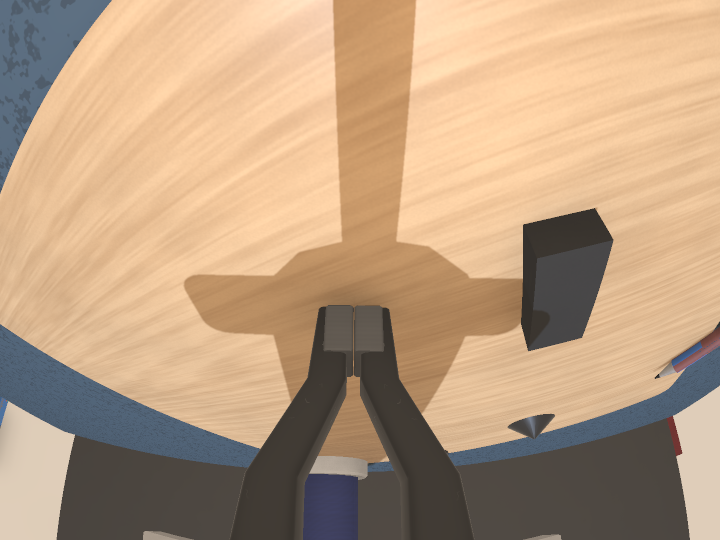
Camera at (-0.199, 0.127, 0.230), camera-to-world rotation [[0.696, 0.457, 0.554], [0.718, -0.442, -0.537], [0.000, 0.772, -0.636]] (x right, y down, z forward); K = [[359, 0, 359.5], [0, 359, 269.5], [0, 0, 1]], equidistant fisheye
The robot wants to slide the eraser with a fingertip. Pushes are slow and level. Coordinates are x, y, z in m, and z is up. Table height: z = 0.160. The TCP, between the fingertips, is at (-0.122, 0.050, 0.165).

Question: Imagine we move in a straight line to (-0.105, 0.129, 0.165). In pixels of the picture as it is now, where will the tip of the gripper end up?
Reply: (581, 242)

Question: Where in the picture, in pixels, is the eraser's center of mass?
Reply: (559, 290)

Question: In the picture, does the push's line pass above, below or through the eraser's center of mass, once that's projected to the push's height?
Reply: Above it

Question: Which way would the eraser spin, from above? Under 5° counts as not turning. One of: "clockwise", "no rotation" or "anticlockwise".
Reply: clockwise

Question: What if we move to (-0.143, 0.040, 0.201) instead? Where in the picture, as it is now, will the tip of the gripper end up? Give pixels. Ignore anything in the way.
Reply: (275, 413)

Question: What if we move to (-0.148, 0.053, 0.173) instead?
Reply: (300, 310)
